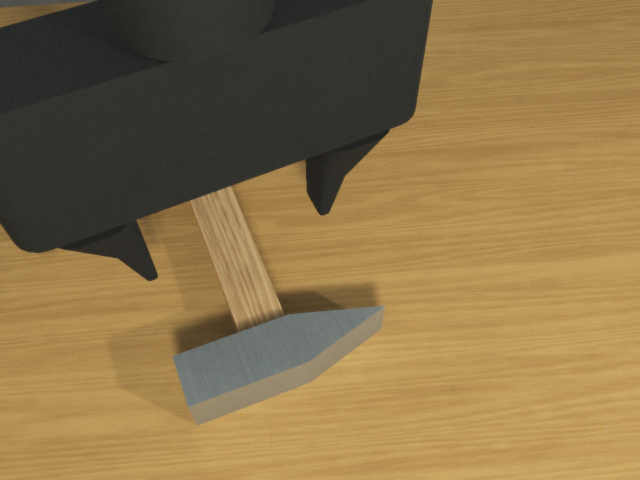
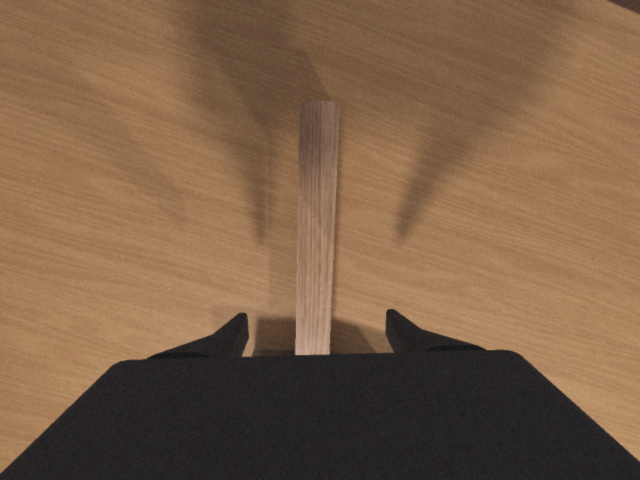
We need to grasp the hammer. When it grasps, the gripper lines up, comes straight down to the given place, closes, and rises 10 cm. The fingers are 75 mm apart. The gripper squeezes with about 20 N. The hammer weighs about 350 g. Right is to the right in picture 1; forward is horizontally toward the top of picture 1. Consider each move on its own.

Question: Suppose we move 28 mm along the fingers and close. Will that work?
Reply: Yes.

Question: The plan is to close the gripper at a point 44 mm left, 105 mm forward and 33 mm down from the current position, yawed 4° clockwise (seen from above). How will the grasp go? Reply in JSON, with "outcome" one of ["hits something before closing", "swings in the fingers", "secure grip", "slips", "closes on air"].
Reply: {"outcome": "swings in the fingers"}

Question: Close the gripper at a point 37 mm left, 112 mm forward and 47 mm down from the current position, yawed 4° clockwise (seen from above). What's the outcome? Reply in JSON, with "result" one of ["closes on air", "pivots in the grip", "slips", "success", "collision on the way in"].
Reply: {"result": "collision on the way in"}

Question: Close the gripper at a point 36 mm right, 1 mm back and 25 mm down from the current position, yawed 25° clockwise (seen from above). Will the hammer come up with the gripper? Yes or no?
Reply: No

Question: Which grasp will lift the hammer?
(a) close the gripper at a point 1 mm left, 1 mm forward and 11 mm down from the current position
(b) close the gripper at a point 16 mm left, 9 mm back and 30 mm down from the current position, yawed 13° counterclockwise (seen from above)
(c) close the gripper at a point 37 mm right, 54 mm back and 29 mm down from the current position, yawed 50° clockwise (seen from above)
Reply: (b)

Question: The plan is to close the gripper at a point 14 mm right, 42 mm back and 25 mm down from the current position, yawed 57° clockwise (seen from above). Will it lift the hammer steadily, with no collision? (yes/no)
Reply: yes

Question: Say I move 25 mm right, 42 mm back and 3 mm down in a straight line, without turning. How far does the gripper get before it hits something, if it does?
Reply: All the way
